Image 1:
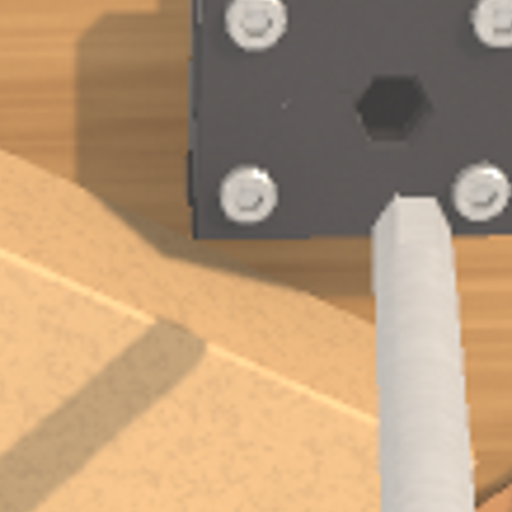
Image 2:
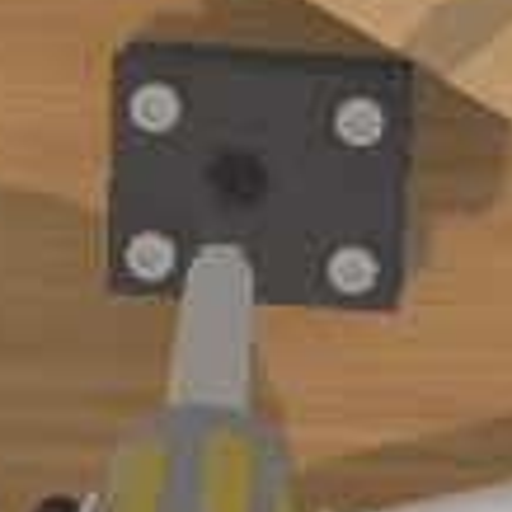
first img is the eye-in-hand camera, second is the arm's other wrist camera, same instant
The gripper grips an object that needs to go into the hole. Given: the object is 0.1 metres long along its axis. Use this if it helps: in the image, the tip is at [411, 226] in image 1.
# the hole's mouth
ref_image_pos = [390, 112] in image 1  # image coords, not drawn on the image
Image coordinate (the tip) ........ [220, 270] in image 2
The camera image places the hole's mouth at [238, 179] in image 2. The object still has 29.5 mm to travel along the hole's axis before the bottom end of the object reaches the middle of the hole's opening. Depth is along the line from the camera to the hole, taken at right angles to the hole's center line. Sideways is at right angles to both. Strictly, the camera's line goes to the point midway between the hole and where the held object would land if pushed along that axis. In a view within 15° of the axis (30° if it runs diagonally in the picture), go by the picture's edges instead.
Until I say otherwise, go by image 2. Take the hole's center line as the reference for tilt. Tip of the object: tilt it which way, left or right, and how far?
6° to the right
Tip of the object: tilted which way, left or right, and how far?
6° to the left
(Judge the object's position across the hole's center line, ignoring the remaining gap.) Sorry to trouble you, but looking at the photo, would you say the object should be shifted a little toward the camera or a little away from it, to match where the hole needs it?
toward
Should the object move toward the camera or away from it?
toward
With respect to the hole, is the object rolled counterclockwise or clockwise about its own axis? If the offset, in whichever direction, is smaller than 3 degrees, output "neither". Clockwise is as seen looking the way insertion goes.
neither
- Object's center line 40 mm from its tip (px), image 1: [425, 466]
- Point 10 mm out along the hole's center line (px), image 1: [404, 155]
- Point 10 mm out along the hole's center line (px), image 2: [226, 201]
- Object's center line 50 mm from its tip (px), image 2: [202, 447]
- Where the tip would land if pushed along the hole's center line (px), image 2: [257, 199]
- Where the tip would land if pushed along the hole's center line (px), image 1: [369, 90]
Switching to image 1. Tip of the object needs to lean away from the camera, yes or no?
No
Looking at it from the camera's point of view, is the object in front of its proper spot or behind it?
front
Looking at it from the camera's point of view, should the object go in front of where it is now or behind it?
behind
